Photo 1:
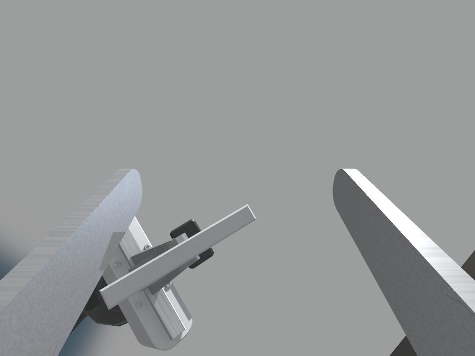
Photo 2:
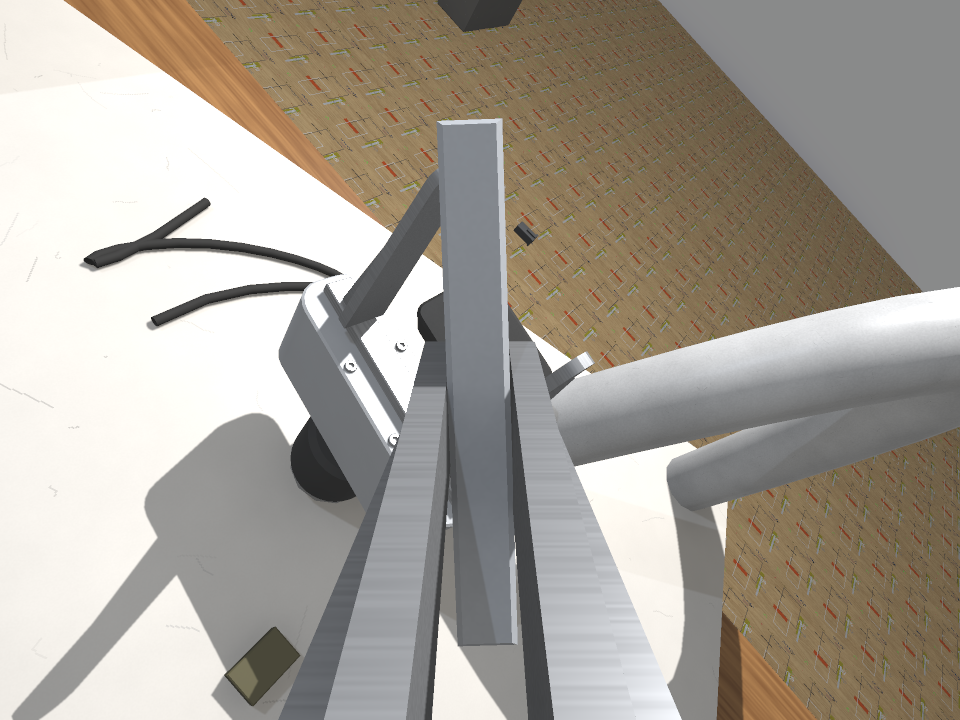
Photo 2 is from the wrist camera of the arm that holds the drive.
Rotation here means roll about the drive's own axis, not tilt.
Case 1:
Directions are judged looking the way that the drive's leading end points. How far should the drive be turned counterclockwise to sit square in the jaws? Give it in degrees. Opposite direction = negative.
-2
